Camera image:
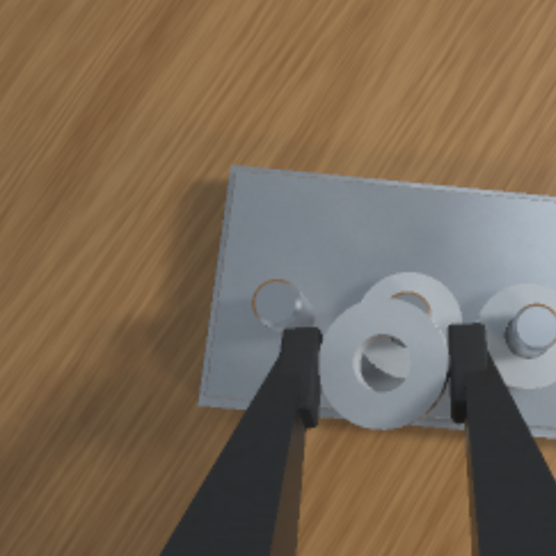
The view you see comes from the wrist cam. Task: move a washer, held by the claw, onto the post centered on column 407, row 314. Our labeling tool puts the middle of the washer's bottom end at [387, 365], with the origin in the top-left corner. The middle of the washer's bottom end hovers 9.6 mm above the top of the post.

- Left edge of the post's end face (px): [386, 314]
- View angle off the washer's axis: 14°
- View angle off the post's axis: 11°
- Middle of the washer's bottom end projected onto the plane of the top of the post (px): [390, 369]
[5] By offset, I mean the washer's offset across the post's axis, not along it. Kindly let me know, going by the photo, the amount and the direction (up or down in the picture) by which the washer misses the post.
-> Down, 11.7 mm
